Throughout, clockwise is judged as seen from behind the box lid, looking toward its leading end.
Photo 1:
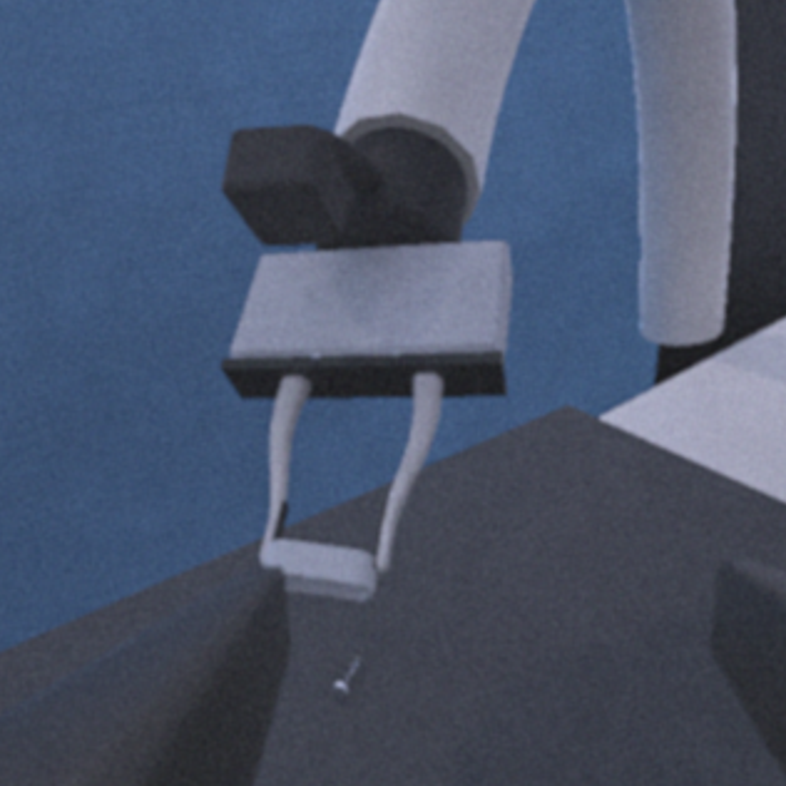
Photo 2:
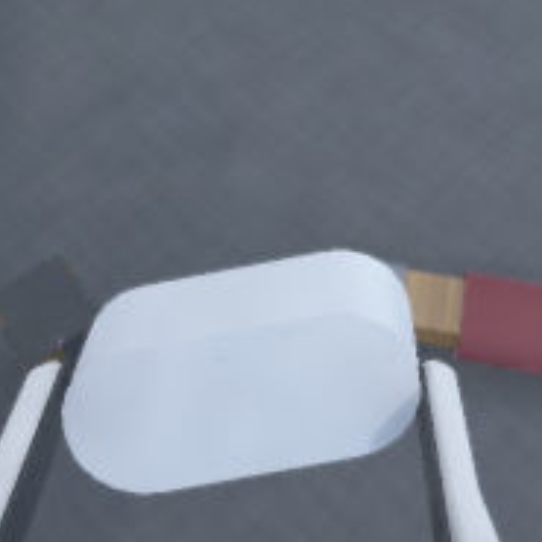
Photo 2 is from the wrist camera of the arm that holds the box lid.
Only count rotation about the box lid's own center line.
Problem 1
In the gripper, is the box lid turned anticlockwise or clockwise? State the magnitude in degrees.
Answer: 13 degrees anticlockwise
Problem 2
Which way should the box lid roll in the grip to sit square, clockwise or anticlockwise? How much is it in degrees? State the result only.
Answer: 13 degrees clockwise
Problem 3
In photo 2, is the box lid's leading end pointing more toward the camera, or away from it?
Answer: Away
